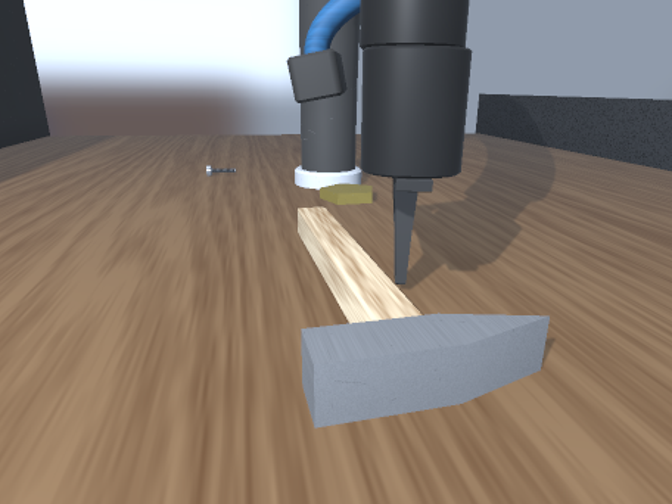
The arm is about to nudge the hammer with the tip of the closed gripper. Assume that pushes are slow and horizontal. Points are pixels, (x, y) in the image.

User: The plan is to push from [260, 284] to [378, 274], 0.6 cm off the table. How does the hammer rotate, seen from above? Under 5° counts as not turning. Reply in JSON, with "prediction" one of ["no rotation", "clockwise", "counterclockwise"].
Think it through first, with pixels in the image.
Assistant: In the image, it goes mostly right.
The center of mass is at [397, 343]. Projected to the push's height, it's at [397, 358].
The push's line passes above the center of mass.
Pushing right, above the center of mass, turns it clockwise.
Answer: {"prediction": "clockwise"}
